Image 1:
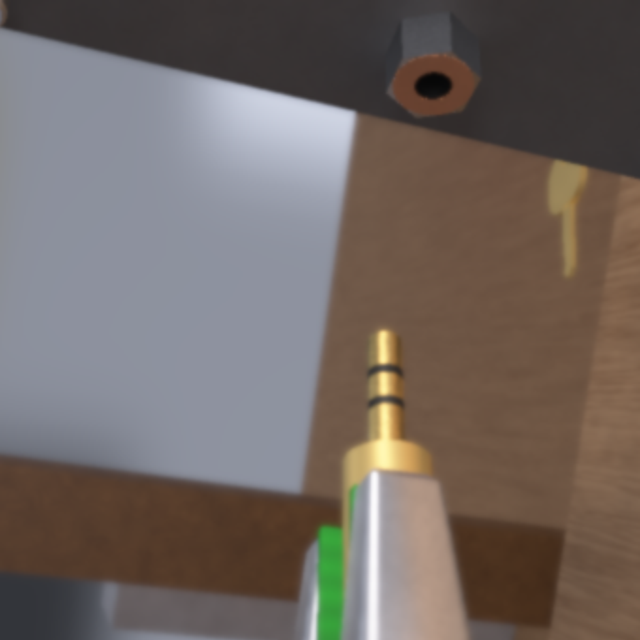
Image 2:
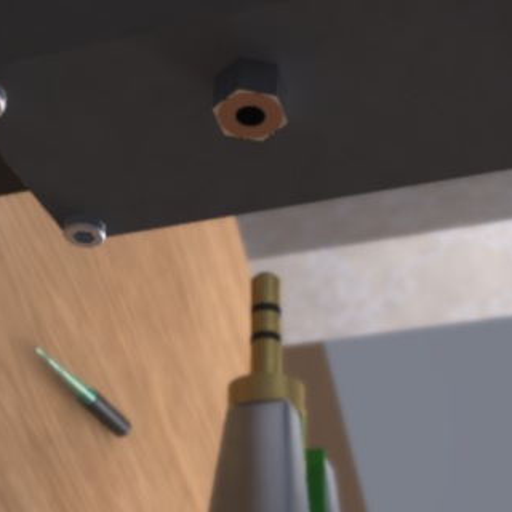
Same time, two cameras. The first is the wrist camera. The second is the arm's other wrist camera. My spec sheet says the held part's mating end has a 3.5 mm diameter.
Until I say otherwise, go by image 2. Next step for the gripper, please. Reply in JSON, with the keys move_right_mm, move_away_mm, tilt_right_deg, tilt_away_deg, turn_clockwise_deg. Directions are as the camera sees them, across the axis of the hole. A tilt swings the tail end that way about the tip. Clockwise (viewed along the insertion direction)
{"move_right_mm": -2.2, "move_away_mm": 6.1, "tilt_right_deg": -1, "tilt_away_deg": -2, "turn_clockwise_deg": 0}
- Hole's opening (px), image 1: (433, 85)
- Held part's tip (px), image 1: (384, 337)
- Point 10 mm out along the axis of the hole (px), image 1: (435, 160)
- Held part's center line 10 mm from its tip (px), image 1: (386, 424)
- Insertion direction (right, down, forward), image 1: [0.00, -0.92, 0.39]
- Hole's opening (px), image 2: (250, 116)
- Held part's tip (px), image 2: (265, 277)
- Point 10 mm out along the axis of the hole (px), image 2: (249, 177)
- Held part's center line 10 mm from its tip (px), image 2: (265, 355)
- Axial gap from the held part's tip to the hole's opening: 28.8 mm
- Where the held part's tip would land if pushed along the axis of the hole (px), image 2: (267, 82)
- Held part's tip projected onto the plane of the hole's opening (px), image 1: (382, 110)
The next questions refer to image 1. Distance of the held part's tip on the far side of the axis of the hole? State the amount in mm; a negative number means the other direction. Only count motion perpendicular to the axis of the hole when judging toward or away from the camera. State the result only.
3.4
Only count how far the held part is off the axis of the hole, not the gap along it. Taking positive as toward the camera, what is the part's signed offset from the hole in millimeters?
-3.4 mm
